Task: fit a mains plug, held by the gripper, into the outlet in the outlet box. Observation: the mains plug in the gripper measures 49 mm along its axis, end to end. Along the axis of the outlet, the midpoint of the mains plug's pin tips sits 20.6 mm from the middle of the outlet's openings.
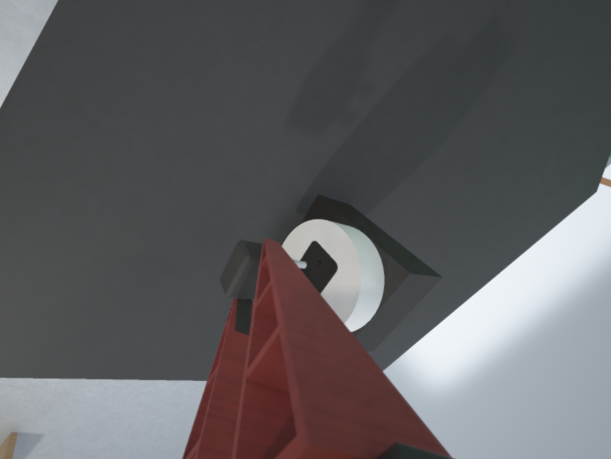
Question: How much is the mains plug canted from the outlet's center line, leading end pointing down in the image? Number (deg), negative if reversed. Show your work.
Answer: Leading end at (297, 276)
30 mm back along its center line: (259, 271)
If it were straight, that would be at (261, 273)
The difference has a component of 1.6 px up in the image
At about 1.7 px/mm, that's 1.6 / 1.7 = 0.9 mm
Its back end leans asin(0.9 / 30) = 2° that way, so its leading end points down in the image
Answer: 2
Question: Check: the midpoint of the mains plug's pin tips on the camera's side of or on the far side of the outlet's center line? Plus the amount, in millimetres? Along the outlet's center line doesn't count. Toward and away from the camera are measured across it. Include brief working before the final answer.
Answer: Leading end at (297, 276), outlet at (311, 272)
Gap along the axis ≈ 20.6 mm
Pushed straight in, it lands at (319, 277)
Its miss has a component of 7.7 px towards the camera
Scale that way ≈ 1.06 px/mm
Offset = 7.7 / 1.06 = 7.3 mm
Answer: 7.3 mm to the camera's side
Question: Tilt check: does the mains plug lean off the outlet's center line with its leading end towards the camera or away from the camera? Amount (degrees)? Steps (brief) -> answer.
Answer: Leading end at (297, 276)
30 mm back along its center line: (259, 271)
If it were straight, that would be at (261, 273)
The difference has a component of 1.9 px away from the camera
At about 0.99 px/mm, that's 1.9 / 0.99 = 1.9 mm
Its back end leans asin(1.9 / 30) = 4° that way, so its leading end points towards the camera
Answer: 4 deg towards
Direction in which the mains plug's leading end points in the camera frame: [0.84, 0.17, 0.52]
